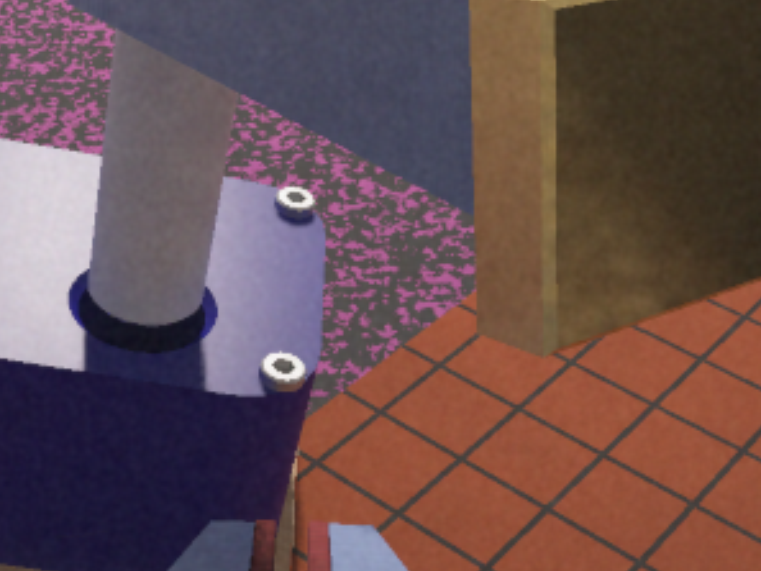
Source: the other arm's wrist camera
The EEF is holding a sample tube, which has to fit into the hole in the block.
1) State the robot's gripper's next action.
It's lined up and straight, so slide it straight in.

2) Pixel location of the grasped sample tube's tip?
(145, 292)

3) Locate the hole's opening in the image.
(143, 303)

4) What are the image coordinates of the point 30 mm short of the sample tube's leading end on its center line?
(169, 118)

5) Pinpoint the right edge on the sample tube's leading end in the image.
(196, 299)

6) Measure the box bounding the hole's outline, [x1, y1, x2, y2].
[78, 264, 206, 345]

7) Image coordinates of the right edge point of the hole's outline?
(206, 312)

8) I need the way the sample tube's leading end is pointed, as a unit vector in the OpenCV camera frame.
[-0.17, 0.79, 0.58]

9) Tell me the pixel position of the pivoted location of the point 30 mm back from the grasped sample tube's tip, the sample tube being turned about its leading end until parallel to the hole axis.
(170, 118)

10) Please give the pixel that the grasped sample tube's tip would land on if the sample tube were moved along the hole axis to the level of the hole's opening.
(143, 303)
